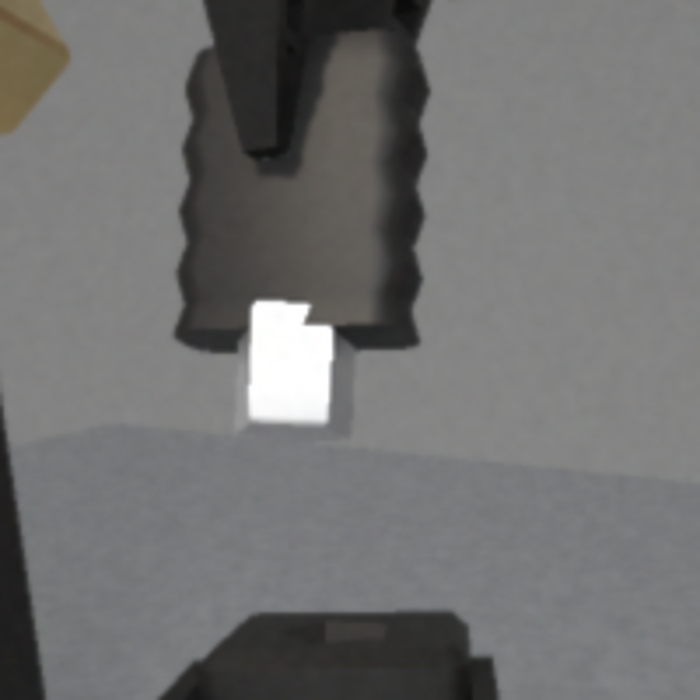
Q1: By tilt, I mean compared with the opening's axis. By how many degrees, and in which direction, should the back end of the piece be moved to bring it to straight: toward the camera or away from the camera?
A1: 10.1°, toward the camera
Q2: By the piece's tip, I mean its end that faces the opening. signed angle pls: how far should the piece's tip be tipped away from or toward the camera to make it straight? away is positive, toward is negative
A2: +10.1°
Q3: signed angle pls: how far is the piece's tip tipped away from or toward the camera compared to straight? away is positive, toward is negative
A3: -10.1°
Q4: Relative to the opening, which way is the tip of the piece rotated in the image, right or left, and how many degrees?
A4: Left, 4.3 degrees
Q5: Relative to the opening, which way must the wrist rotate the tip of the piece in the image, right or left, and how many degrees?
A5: Right, 4.3 degrees
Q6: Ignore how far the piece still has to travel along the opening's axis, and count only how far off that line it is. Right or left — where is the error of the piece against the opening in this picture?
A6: Left
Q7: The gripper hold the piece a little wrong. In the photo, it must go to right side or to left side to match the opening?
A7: Right side
